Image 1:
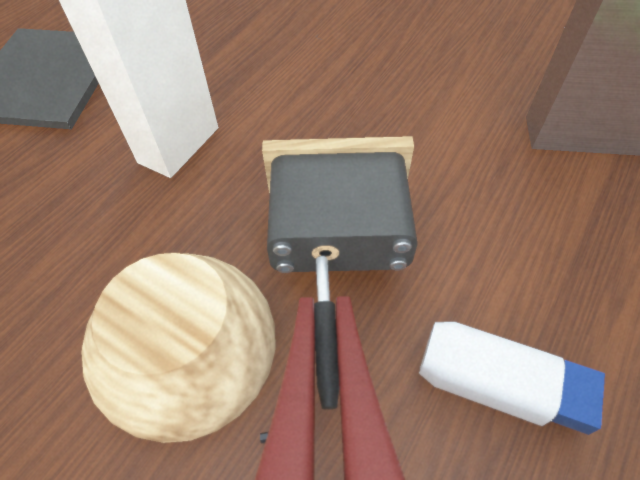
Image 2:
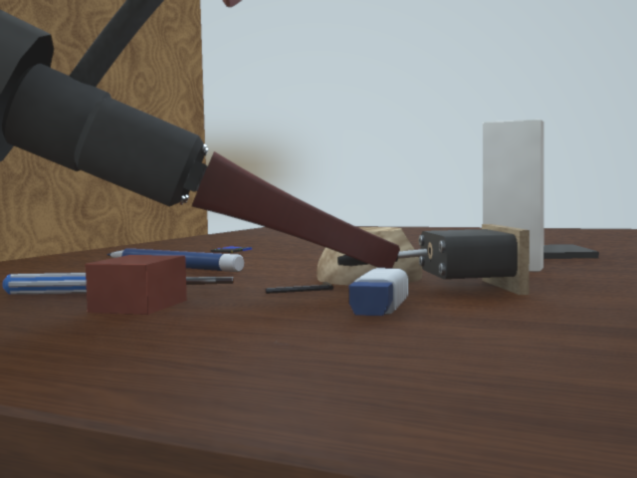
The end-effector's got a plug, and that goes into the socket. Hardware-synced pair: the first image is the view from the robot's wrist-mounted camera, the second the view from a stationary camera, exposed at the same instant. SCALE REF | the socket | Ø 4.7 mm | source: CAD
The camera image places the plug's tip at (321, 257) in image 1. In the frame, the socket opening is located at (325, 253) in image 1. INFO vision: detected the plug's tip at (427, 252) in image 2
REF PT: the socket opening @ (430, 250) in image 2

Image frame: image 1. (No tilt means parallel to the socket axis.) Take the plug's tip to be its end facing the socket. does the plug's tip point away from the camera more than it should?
no
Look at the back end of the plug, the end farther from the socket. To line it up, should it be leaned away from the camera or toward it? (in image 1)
Toward it
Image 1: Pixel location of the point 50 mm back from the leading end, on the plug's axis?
(329, 403)
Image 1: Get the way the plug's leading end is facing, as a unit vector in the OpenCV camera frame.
[-0.04, -0.86, 0.51]
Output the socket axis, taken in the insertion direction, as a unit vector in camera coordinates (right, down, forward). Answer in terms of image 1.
[-0.02, -0.83, 0.56]
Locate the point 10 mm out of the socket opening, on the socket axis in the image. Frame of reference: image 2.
(412, 251)
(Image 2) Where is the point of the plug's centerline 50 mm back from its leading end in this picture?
(340, 260)
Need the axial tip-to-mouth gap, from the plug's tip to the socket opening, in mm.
1.2 mm
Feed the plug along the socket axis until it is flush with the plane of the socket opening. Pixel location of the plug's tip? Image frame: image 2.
(429, 252)
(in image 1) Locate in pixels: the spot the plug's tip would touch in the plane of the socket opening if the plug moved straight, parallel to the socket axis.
(321, 254)
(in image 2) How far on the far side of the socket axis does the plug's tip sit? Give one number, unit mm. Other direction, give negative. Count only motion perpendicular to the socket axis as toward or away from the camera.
1.5
